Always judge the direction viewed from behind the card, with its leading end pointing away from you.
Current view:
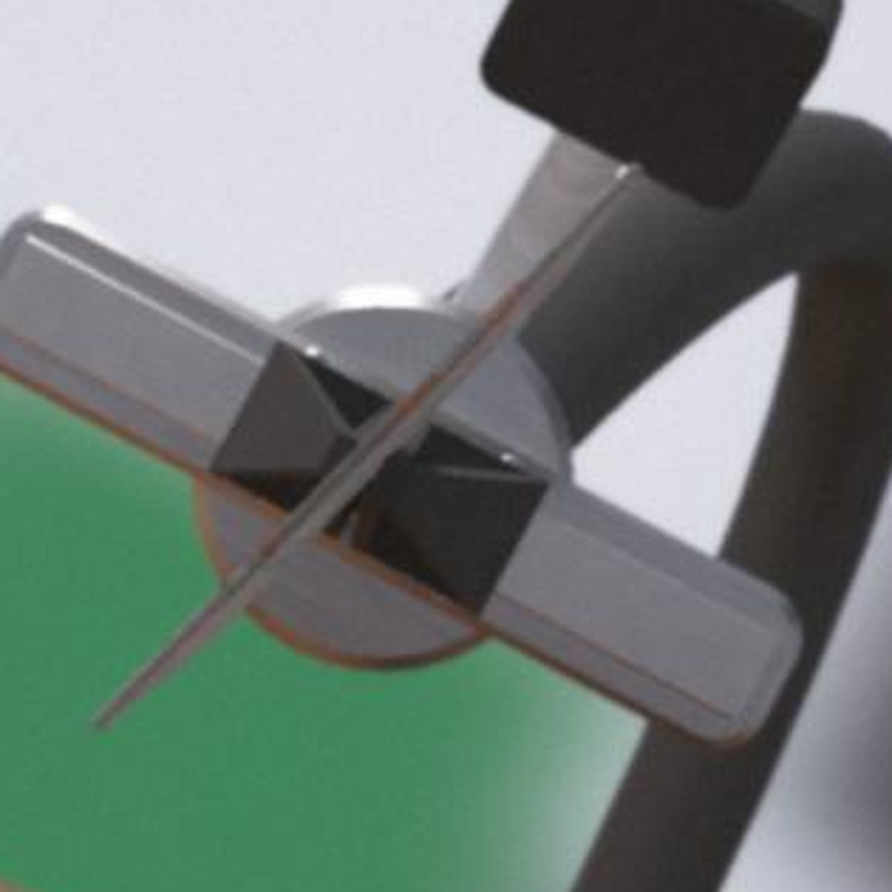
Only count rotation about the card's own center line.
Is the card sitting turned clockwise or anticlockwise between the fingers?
Anticlockwise
